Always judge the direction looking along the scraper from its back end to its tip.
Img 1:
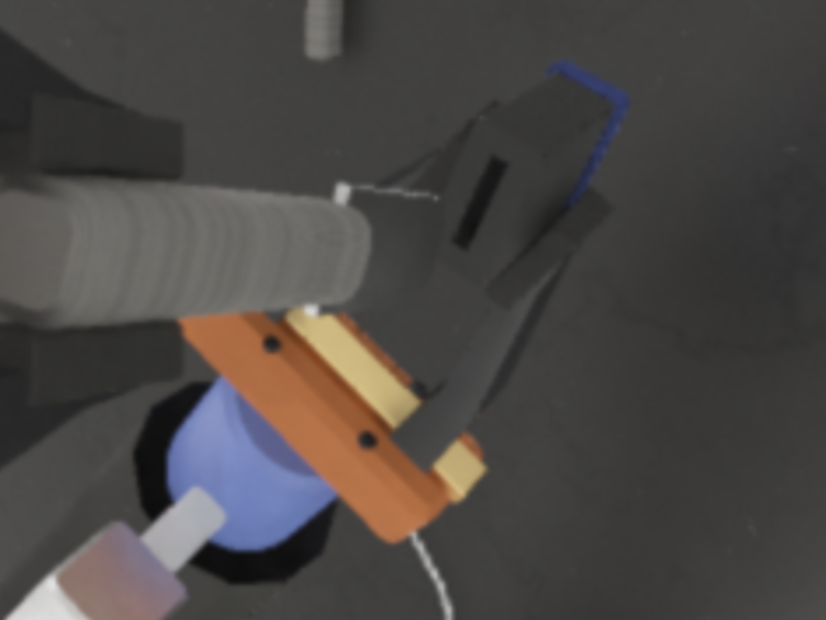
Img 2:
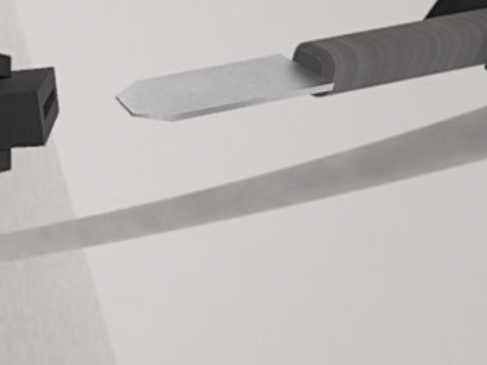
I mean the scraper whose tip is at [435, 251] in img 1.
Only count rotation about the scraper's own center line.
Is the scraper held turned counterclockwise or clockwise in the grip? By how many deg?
Clockwise, 16°
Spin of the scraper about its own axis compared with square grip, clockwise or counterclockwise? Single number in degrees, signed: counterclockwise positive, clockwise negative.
-16
